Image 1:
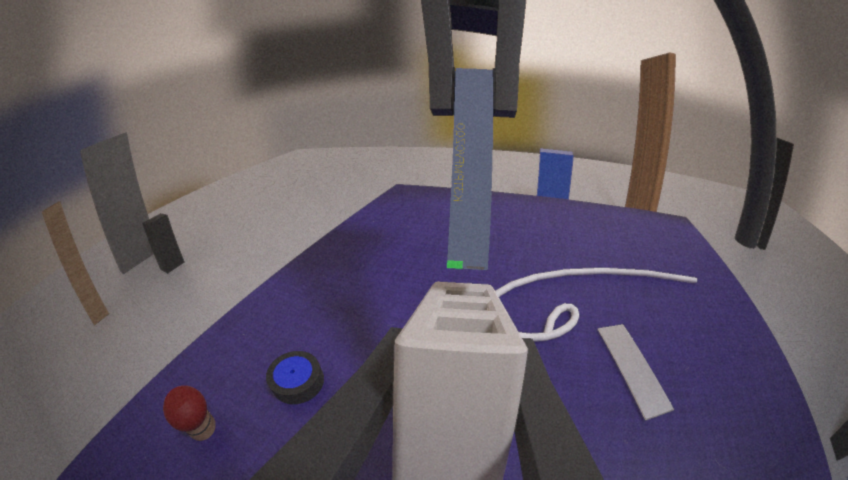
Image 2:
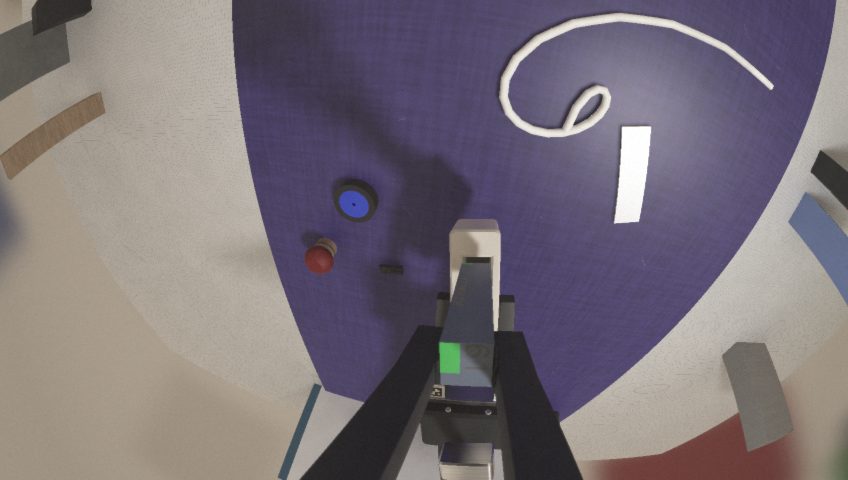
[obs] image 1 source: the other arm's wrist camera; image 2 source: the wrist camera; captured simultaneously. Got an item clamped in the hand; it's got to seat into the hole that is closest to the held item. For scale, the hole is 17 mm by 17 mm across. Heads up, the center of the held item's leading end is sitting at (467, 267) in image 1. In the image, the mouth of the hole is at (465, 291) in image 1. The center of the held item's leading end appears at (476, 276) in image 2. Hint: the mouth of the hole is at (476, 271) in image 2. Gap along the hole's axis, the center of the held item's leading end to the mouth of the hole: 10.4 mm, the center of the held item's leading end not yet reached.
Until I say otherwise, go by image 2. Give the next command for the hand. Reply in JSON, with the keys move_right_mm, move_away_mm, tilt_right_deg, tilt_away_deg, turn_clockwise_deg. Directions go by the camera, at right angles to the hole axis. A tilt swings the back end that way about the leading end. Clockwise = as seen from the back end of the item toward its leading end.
{"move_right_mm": 0.0, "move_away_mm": 0.1, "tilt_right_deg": 0, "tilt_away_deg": 0, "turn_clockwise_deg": 0}
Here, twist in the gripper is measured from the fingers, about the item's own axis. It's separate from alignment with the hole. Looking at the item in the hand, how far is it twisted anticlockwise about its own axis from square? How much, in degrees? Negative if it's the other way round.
3
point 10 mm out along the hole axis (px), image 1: (466, 268)
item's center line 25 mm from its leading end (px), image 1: (470, 208)
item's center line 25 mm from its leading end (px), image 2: (474, 292)
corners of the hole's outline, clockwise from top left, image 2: (462, 257), (491, 257), (490, 284), (462, 284)
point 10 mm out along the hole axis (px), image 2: (476, 276)
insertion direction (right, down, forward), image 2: [0.17, -0.20, 0.96]
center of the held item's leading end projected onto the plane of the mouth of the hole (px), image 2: (476, 271)
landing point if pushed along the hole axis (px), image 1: (465, 291)
